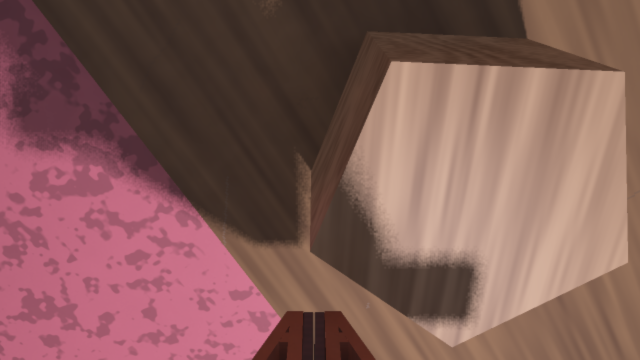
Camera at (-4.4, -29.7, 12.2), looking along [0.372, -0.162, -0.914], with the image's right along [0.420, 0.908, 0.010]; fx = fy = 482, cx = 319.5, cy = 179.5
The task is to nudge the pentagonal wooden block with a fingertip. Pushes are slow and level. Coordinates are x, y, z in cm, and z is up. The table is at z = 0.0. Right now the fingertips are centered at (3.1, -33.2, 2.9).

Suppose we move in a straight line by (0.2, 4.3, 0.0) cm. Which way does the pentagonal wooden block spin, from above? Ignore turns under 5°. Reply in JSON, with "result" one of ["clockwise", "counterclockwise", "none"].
{"result": "counterclockwise"}

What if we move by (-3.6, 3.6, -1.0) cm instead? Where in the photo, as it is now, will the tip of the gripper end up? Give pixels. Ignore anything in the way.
(392, 136)

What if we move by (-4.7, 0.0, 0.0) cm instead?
(219, 179)
